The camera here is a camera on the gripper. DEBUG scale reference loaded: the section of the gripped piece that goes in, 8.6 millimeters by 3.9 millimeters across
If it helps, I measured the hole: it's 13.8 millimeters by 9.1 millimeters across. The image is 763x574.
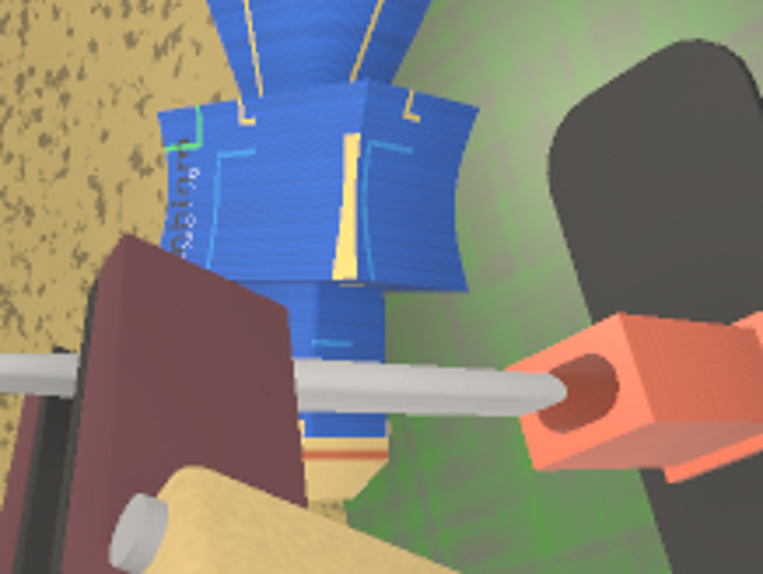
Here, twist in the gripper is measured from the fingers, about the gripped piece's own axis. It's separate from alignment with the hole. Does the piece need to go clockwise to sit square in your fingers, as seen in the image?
No
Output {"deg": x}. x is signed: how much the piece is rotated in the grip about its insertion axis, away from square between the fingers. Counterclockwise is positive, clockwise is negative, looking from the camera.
{"deg": -21}
